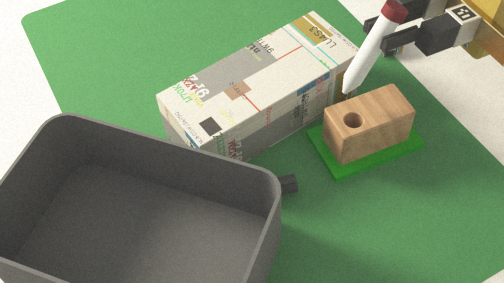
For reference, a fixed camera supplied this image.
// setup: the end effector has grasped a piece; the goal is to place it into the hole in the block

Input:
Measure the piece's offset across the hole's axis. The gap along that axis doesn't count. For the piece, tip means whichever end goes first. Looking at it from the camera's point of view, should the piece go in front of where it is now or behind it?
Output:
front
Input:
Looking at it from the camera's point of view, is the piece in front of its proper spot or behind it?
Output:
behind
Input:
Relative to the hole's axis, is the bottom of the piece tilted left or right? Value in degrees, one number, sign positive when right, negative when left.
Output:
-21
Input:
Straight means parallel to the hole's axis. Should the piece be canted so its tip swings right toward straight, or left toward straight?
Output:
Right
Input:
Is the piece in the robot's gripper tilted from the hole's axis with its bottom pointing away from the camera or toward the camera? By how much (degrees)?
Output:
18 deg toward
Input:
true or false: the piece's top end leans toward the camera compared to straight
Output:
false
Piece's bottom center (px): [344, 92]
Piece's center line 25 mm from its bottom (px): [361, 64]
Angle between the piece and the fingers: 67 deg
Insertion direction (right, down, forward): [0.04, 0.59, 0.80]
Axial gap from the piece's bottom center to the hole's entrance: 15.9 mm
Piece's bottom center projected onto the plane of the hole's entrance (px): [342, 106]
